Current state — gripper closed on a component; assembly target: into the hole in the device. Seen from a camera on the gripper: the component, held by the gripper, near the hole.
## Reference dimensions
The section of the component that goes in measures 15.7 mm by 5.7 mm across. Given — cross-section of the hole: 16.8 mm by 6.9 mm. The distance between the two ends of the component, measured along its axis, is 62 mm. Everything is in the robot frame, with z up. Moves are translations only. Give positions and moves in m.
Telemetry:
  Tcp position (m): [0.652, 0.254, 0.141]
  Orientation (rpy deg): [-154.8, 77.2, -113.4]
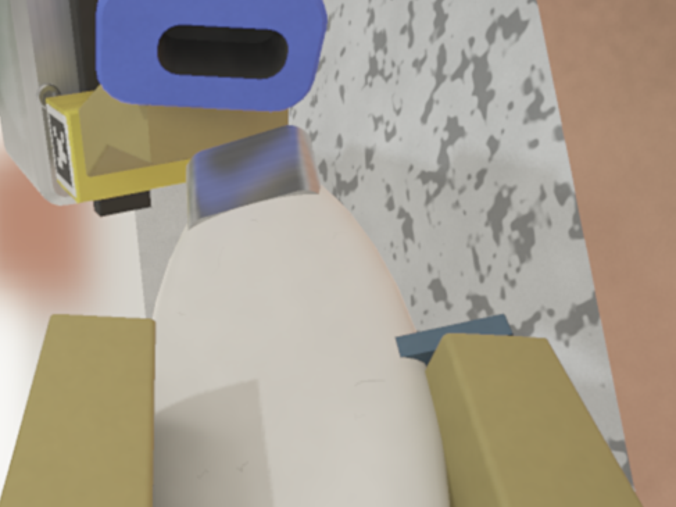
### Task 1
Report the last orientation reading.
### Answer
[-154.8, 77.2, -113.4]
